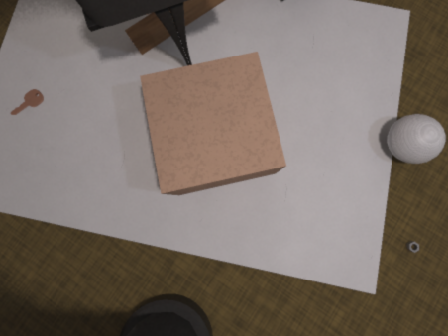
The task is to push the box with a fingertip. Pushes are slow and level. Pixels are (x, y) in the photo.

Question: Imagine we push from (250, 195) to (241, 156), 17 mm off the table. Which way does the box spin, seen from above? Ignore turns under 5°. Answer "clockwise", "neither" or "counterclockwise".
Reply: counterclockwise
